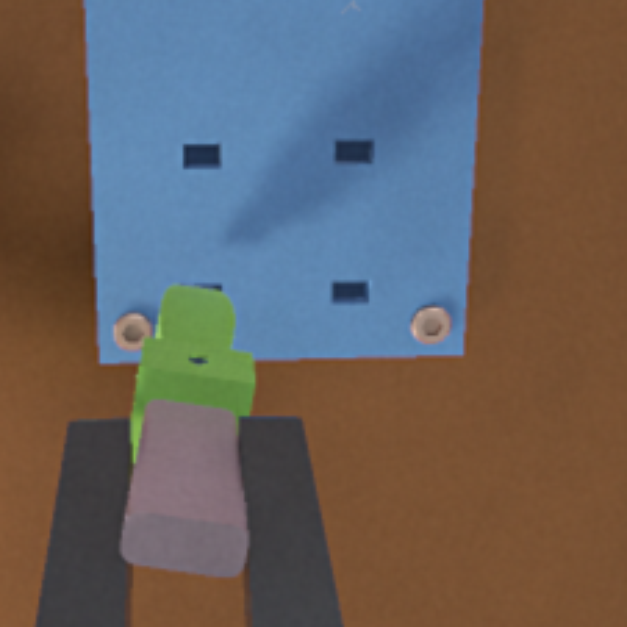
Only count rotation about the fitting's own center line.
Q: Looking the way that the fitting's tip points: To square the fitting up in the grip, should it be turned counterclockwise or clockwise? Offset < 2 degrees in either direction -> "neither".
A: counterclockwise
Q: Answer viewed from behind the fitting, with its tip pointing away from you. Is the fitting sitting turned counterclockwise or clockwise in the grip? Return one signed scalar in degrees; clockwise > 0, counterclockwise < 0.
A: 10
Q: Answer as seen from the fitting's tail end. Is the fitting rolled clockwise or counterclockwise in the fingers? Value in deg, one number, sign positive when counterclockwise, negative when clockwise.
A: -10
